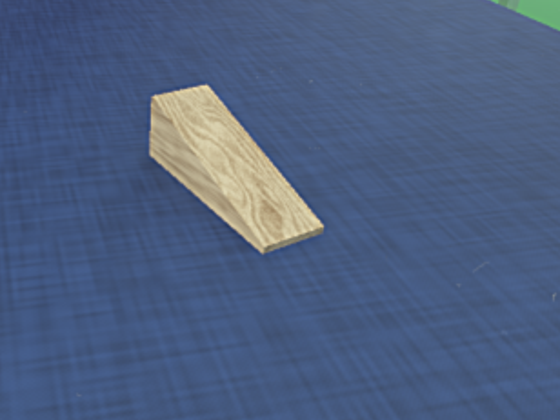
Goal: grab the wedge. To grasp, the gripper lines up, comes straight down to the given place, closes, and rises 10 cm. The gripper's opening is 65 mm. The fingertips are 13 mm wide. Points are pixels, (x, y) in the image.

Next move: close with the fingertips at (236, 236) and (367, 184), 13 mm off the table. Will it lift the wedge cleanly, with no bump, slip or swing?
No
